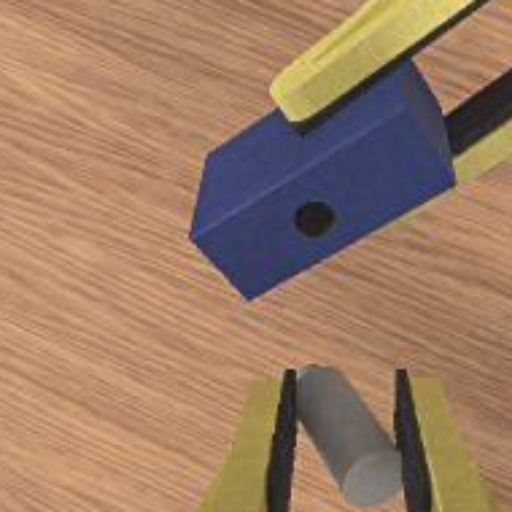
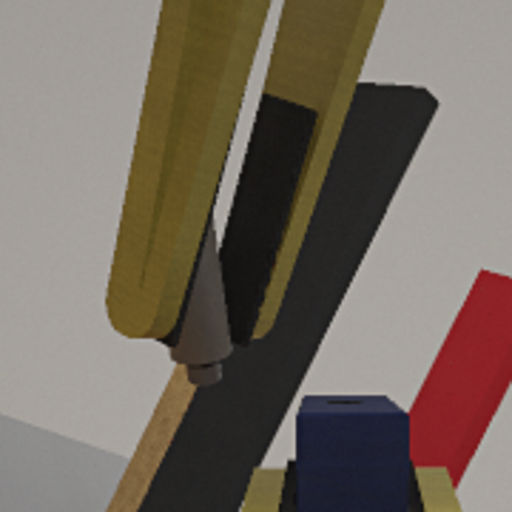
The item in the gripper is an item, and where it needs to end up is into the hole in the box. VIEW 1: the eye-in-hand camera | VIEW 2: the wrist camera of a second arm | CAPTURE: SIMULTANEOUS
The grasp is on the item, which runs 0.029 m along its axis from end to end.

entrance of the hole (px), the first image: [315, 219]
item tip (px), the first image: [309, 377]
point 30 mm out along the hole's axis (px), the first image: [311, 349]
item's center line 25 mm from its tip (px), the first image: [364, 461]
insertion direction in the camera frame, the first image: [-0.01, -0.69, 0.73]
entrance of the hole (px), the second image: [344, 402]
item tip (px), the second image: [204, 379]
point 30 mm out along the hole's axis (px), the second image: [343, 205]
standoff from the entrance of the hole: 3 mm
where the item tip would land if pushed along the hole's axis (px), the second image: [205, 396]
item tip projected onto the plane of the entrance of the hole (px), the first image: [310, 365]

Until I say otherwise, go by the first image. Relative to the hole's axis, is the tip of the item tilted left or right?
left

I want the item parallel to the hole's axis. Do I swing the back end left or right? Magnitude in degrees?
left, 20°

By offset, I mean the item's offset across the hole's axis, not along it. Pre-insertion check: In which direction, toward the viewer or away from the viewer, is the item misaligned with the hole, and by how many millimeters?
Away from the viewer, 30 mm

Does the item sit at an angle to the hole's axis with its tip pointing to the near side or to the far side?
far side

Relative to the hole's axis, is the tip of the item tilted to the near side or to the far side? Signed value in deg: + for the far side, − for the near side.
11

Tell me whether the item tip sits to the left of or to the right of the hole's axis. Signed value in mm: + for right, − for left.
0
